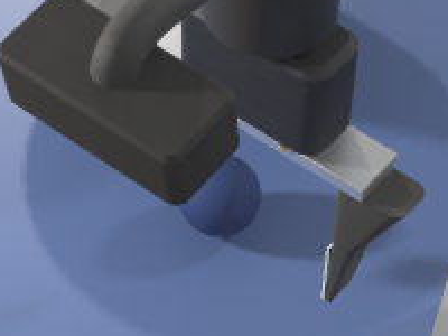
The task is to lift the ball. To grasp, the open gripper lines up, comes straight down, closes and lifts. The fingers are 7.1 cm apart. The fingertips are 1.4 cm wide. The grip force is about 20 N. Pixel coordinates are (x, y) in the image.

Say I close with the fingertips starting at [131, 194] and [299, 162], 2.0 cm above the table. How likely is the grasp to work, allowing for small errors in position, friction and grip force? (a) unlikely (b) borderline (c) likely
c
